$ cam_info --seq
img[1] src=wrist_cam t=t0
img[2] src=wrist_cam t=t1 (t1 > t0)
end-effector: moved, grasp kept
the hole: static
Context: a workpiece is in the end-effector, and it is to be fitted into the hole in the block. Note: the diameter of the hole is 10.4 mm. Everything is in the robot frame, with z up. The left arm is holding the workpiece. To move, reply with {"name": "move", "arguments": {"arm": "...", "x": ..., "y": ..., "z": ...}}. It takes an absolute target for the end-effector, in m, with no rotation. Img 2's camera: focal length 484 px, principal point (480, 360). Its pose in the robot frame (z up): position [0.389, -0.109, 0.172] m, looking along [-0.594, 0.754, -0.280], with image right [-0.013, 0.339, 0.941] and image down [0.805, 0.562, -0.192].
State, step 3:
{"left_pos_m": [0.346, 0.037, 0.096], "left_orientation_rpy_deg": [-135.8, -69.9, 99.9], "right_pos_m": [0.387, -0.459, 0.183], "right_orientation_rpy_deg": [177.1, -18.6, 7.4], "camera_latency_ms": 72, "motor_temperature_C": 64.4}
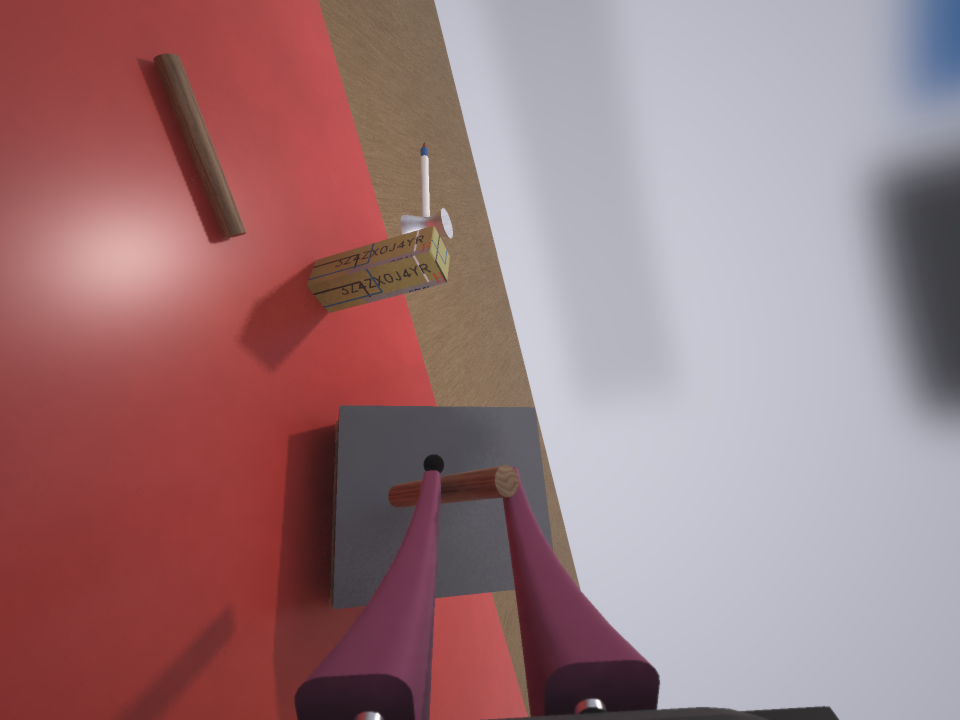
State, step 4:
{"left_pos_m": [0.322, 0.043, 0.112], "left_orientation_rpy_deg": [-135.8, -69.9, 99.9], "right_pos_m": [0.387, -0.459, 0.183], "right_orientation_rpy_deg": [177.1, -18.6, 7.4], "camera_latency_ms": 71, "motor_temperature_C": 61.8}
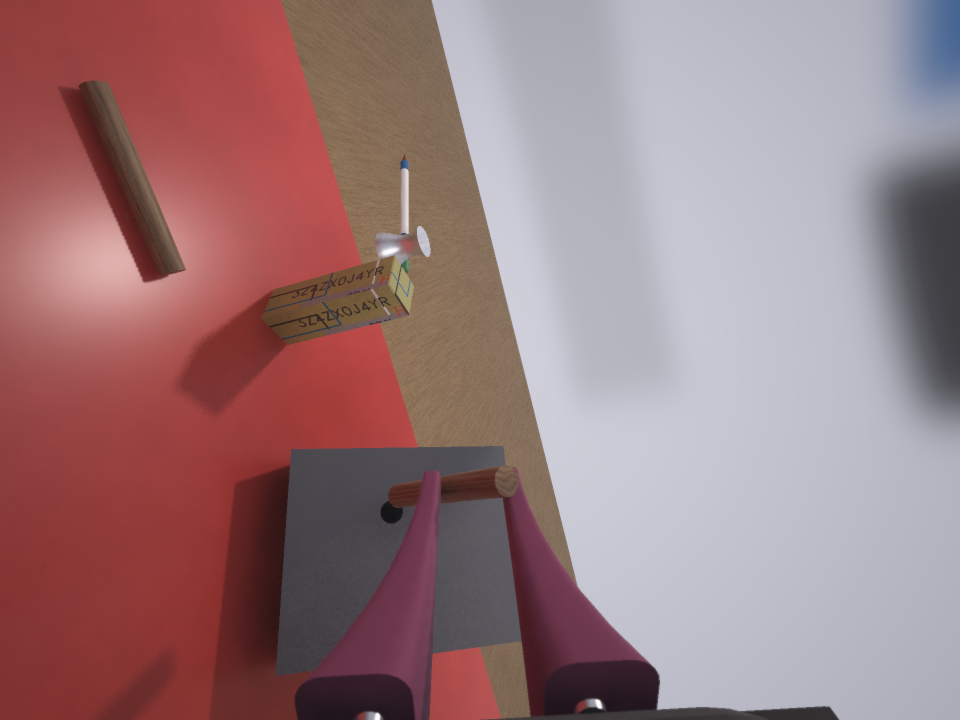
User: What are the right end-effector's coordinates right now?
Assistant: [0.387, -0.459, 0.183]

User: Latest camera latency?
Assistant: 71 ms

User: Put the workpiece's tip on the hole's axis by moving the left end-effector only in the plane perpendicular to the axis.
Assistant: {"name": "move", "arguments": {"arm": "left", "x": 0.326, "y": 0.044, "z": 0.112}}

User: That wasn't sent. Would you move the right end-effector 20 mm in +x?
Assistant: {"name": "move", "arguments": {"arm": "right", "x": 0.407, "y": -0.459, "z": 0.183}}

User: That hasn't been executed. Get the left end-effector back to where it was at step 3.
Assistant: {"name": "move", "arguments": {"arm": "left", "x": 0.346, "y": 0.037, "z": 0.096}}
